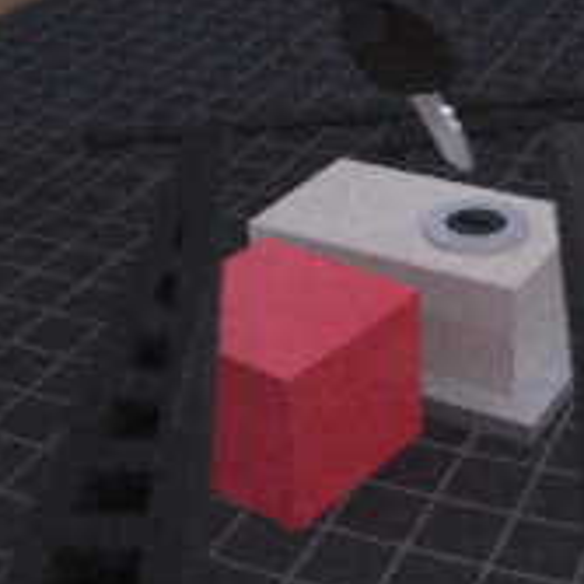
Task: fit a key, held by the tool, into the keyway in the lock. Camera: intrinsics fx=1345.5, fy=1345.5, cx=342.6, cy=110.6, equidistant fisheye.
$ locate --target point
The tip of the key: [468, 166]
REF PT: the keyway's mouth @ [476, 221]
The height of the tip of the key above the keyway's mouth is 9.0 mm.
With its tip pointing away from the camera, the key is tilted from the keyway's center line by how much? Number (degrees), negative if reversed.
13.6
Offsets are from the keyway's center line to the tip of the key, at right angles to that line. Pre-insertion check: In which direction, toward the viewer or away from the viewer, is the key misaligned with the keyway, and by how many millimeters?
Away from the viewer, 8 mm
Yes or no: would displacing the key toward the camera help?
Yes
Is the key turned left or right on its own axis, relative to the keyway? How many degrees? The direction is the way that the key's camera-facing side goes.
Unclear from this view: somewhere between 22.0° left and 26.0° right. I'd look again from closer, or from another side.
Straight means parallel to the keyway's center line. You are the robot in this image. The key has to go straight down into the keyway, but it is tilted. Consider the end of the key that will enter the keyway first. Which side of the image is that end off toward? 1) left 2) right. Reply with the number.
2
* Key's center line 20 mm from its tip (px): [428, 96]
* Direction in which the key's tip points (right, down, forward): [0.46, 0.74, 0.49]
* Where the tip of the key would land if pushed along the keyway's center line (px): [468, 204]
